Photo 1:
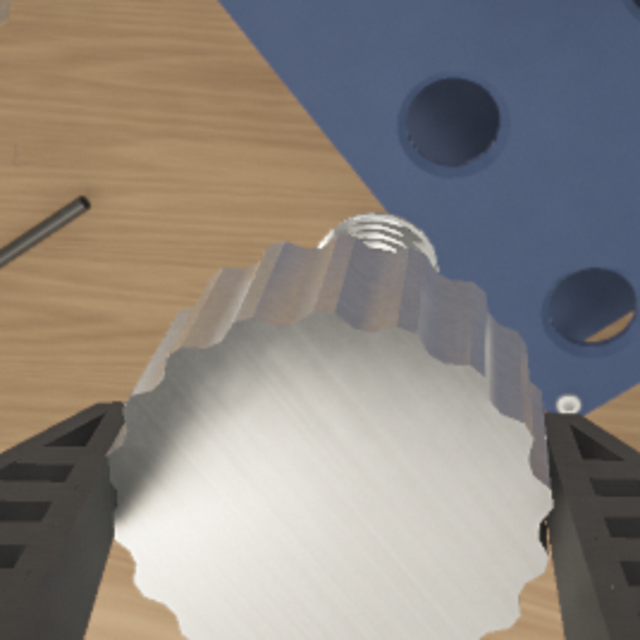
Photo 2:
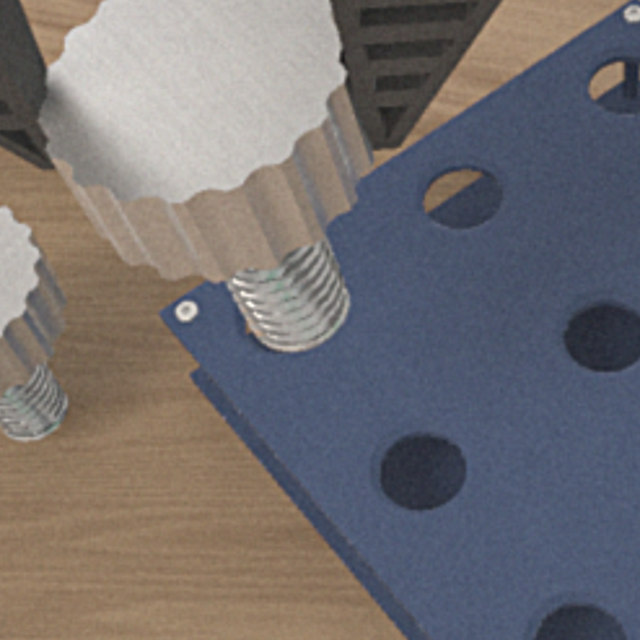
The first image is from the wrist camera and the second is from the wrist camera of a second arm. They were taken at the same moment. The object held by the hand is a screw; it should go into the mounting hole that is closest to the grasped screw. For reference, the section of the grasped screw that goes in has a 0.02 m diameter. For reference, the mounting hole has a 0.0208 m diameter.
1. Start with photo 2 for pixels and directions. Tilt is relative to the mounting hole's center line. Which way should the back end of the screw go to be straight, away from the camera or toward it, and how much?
Toward the camera, 2 degrees.

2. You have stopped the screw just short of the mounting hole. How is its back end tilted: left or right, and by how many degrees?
Left, 4°

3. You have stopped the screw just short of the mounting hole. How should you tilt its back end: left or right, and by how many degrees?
Right, 4°

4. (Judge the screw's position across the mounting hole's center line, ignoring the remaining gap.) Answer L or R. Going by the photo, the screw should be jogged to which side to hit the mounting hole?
R

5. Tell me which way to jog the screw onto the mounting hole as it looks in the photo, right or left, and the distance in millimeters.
Right, 15.3 millimeters
